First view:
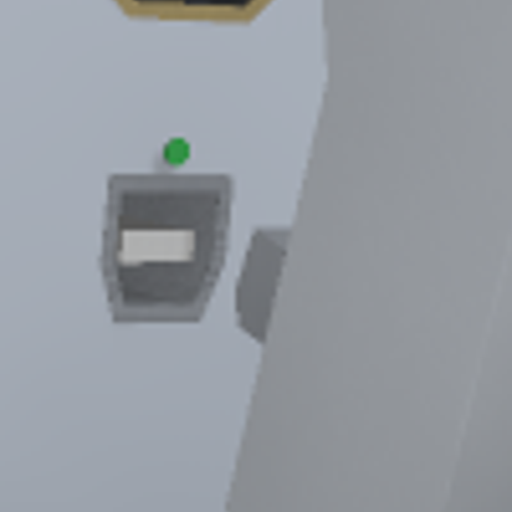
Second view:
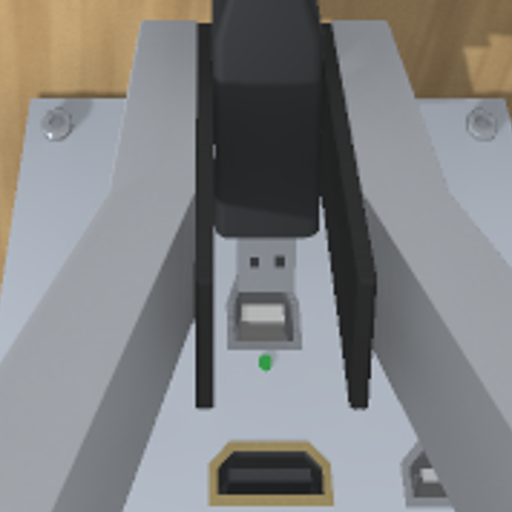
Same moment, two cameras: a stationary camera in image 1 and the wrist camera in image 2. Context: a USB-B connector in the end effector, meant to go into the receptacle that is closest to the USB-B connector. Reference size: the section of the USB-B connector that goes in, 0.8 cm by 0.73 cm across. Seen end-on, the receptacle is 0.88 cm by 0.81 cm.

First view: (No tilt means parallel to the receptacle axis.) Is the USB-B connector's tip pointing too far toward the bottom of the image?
No
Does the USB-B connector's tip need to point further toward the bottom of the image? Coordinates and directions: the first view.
Yes
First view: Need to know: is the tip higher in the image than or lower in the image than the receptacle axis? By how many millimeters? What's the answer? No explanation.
Higher, 0.2 mm
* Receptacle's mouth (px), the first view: (165, 248)
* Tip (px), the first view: (282, 274)
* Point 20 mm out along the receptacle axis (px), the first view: (348, 292)
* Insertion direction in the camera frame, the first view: [-0.70, -0.03, 0.72]
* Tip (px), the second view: (265, 270)
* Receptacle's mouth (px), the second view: (263, 310)
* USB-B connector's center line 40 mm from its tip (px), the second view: (265, 34)
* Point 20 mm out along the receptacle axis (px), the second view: (267, 245)
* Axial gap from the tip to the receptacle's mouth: 12.9 mm
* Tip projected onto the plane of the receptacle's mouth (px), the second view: (262, 311)
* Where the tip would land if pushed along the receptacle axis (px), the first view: (166, 246)
